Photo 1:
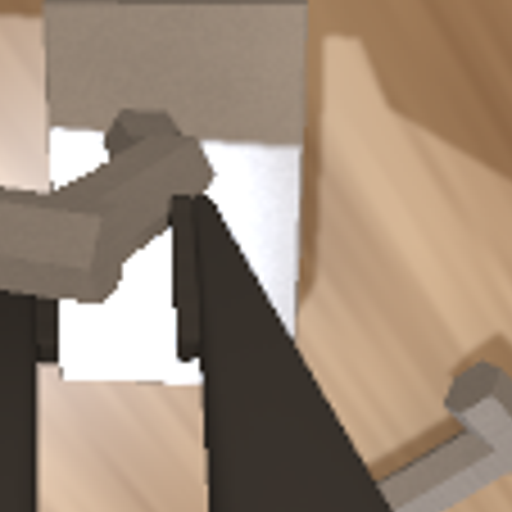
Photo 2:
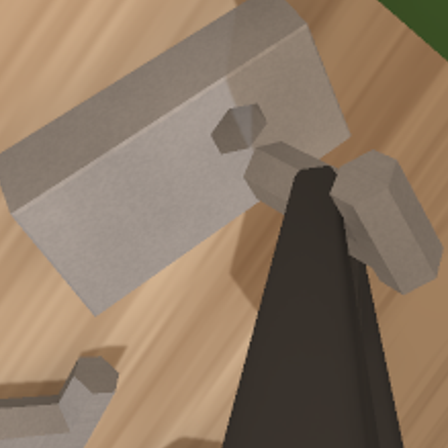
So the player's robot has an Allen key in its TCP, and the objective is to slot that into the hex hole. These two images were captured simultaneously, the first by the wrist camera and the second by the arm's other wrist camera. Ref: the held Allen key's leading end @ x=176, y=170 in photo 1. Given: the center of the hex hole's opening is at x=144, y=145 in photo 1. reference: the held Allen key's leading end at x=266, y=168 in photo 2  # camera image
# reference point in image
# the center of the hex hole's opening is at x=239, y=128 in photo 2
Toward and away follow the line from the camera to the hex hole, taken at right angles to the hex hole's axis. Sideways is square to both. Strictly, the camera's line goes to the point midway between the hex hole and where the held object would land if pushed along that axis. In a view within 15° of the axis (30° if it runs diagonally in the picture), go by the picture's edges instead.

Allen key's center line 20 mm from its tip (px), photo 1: x=112, y=212
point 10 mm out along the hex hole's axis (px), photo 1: x=138, y=183
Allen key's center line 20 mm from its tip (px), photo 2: x=339, y=207
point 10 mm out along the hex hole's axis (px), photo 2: x=266, y=165
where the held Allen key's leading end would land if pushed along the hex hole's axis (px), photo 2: x=248, y=143
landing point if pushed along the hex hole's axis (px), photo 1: x=179, y=143
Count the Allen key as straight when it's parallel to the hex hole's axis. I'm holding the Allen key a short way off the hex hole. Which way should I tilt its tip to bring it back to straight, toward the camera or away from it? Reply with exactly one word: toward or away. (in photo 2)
toward
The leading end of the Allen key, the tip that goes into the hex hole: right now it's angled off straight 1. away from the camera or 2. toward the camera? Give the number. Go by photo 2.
1
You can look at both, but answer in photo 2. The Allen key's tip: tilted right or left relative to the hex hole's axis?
left
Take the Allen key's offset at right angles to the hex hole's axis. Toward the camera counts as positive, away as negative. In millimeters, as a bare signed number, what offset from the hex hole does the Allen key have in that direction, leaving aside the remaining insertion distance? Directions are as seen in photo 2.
-4.2
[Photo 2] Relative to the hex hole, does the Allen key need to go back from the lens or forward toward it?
Forward toward the lens, 4.2 mm.
